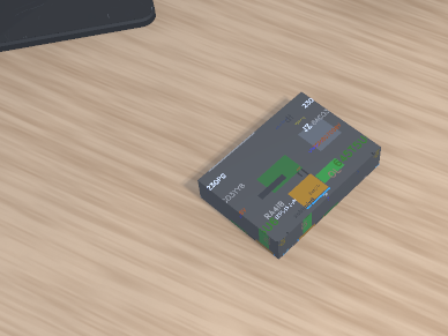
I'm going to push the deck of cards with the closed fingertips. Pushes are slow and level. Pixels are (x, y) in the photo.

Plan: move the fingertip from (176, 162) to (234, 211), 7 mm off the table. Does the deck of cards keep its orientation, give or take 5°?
No.
